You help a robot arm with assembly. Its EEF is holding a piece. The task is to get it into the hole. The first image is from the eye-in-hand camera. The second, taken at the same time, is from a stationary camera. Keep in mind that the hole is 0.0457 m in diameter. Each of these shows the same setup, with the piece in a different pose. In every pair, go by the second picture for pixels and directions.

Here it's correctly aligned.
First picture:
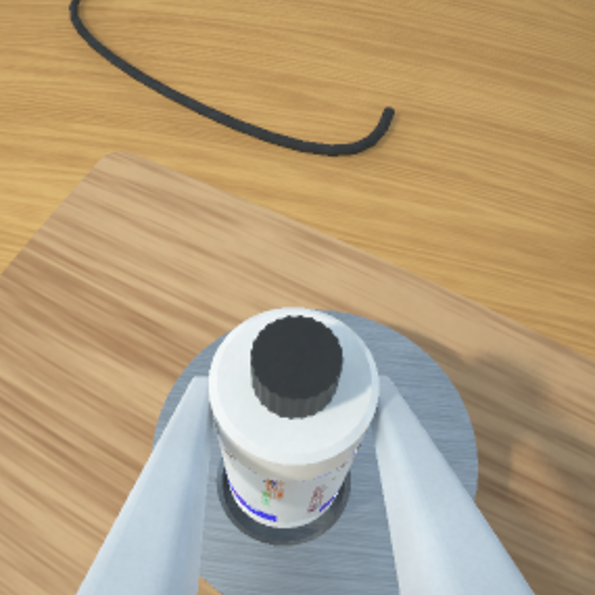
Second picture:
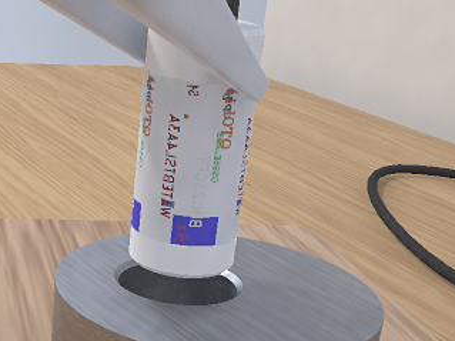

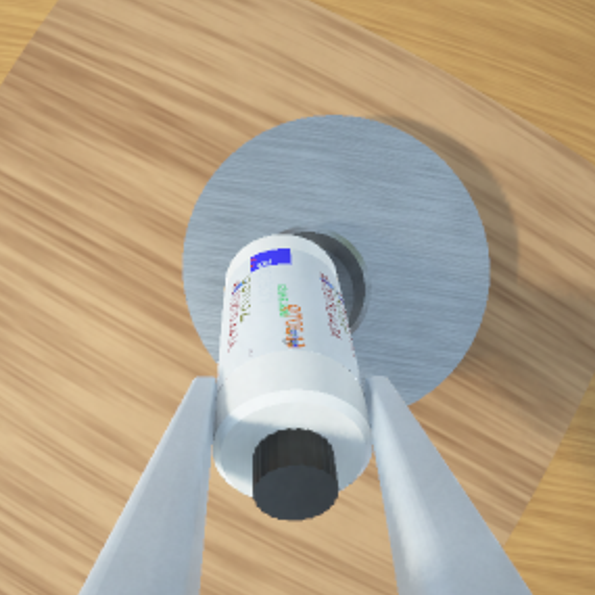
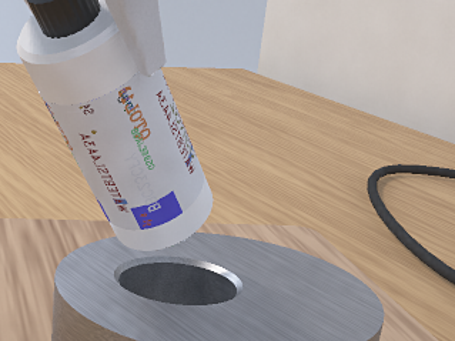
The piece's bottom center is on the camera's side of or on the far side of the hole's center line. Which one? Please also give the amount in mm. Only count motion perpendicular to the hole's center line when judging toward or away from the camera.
Far side, 8 mm
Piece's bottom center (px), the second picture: (164, 216)
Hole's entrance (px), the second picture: (178, 279)
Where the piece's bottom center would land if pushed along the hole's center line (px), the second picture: (159, 269)
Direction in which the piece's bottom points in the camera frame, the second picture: [0.33, 0.61, 0.72]

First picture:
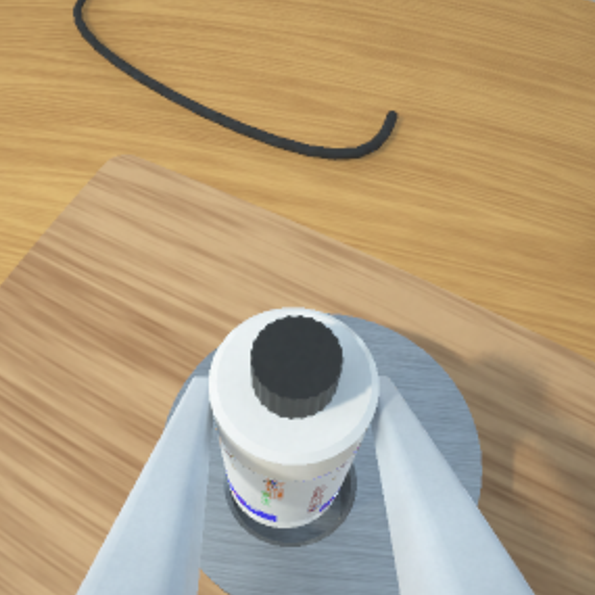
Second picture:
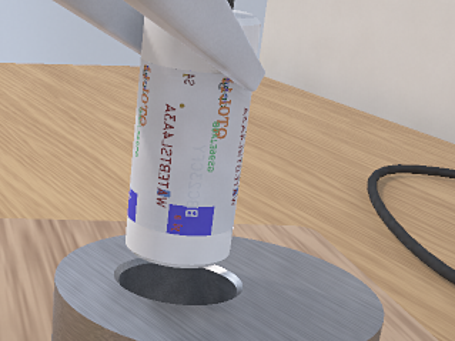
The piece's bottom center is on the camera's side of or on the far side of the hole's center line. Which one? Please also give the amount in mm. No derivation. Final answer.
Far side, 2 mm
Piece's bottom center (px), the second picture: (177, 250)
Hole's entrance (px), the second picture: (178, 279)
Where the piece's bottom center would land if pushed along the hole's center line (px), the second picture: (174, 276)
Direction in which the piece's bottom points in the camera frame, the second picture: [-0.10, 0.90, 0.43]

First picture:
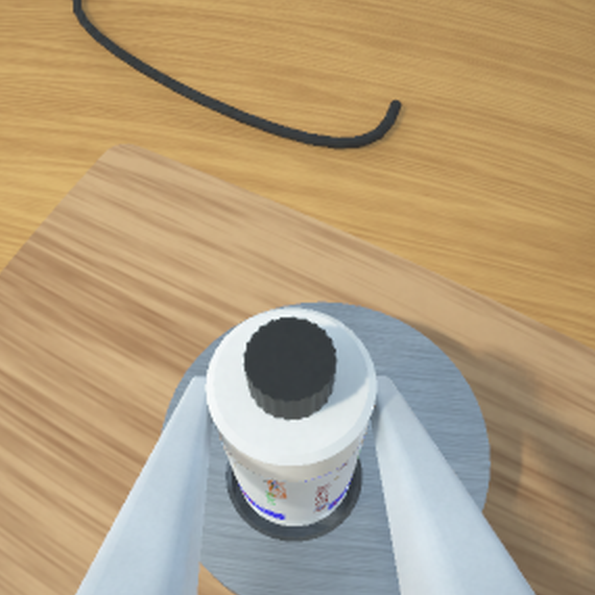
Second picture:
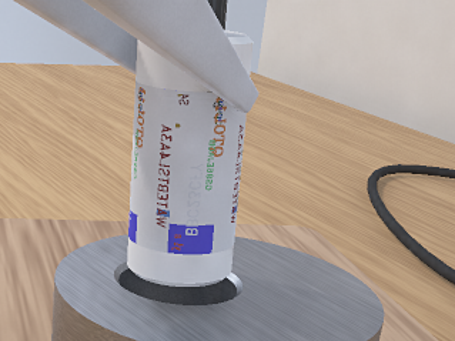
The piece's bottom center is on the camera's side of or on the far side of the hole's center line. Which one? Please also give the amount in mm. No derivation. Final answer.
0 mm
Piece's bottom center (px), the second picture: (179, 270)
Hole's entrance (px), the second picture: (178, 279)
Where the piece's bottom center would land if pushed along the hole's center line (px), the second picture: (178, 279)
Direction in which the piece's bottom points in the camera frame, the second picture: [-0.06, 0.92, 0.40]

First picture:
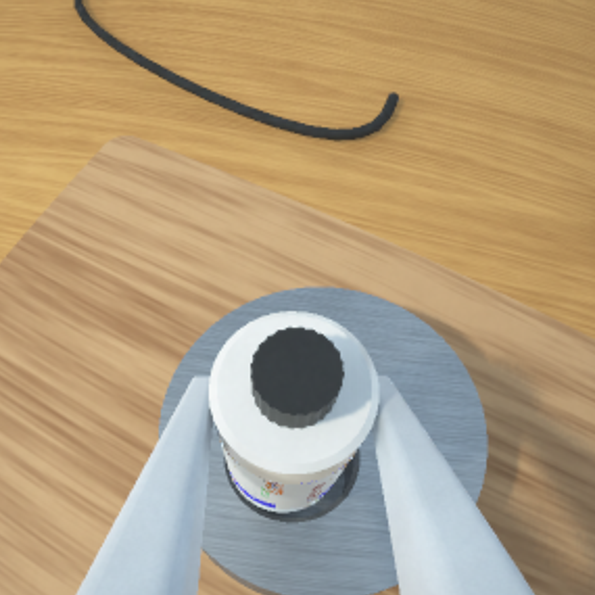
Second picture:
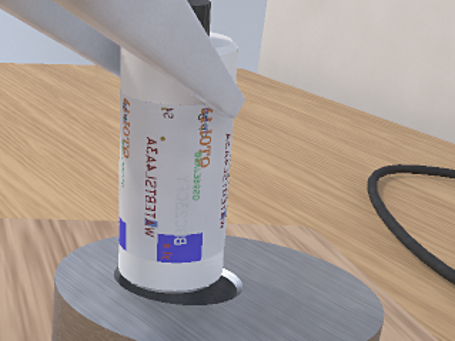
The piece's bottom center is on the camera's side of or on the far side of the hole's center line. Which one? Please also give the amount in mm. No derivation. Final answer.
Far side, 1 mm
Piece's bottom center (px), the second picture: (170, 272)
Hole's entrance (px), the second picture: (178, 279)
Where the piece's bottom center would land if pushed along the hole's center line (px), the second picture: (169, 277)
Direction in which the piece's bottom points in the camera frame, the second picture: [-0.04, 0.87, 0.49]
